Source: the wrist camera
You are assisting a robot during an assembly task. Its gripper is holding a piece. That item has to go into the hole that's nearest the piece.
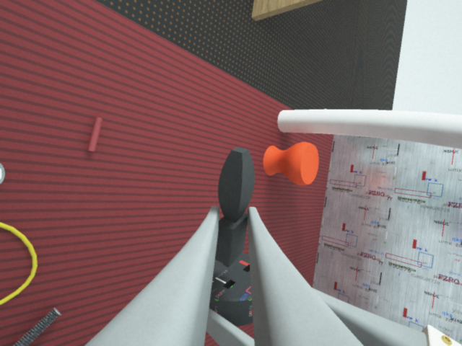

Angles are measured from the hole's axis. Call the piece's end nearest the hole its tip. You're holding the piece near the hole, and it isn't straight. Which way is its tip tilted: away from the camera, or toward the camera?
away

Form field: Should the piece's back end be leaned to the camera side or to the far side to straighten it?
The back end should be leaned 9° to the far side.

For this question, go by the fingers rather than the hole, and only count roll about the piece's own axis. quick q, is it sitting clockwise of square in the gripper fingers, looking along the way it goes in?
yes

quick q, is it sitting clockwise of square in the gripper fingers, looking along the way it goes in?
yes

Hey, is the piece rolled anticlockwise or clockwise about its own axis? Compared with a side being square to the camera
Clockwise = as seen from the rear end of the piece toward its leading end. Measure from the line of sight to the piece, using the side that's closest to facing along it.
Clockwise

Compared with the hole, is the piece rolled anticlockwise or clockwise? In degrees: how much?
Unclear from this view: probably between 19 degrees clockwise and 10 degrees anticlockwise. A closer look or another angle would help.

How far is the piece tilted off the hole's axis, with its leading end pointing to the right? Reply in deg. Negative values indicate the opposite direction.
-3

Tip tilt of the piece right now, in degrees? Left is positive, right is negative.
+3°

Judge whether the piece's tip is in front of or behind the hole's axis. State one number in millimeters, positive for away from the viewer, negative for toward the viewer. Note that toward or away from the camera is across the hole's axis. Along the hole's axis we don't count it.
1

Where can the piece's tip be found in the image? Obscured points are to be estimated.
[229, 262]

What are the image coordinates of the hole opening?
[229, 284]

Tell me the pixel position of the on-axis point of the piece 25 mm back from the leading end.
[232, 223]

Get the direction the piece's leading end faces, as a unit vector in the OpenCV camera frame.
[-0.07, 0.92, 0.39]

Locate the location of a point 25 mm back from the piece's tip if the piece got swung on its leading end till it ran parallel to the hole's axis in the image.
[229, 219]

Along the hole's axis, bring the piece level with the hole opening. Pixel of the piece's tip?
[228, 282]
